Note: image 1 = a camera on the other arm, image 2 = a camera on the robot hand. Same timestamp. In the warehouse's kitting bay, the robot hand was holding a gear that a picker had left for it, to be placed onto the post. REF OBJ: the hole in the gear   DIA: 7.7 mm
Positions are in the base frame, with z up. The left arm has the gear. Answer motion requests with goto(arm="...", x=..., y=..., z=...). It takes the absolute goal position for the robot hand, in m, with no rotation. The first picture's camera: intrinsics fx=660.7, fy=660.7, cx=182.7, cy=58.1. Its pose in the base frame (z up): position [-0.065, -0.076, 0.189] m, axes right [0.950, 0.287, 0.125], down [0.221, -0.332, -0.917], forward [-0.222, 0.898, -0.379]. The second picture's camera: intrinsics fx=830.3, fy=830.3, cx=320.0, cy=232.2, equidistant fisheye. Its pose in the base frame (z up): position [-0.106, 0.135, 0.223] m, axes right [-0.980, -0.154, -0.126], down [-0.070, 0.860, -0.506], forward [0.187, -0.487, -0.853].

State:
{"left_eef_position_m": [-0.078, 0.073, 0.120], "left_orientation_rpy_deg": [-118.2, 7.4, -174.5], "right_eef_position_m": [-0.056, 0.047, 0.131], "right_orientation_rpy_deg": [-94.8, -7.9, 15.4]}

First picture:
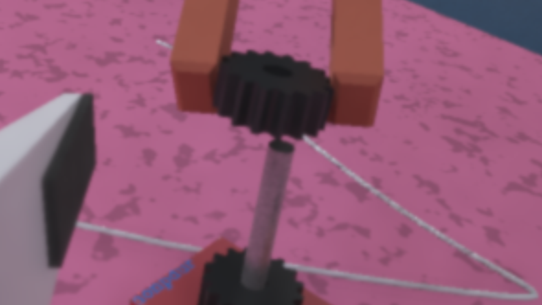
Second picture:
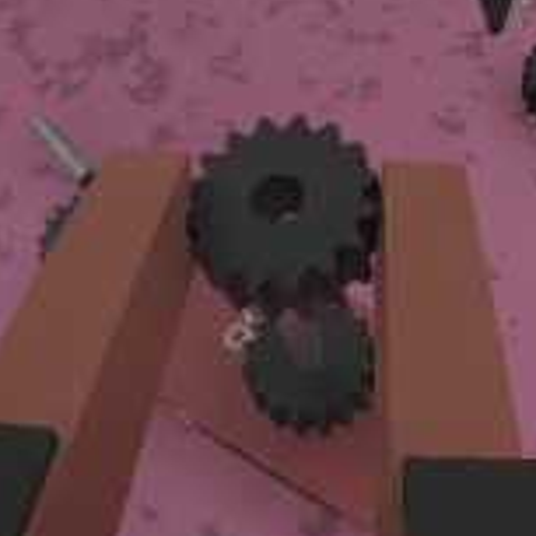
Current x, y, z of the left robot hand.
[-0.078, 0.073, 0.120]
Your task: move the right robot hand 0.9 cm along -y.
goto(arm="right", x=-0.056, y=0.038, z=0.131)
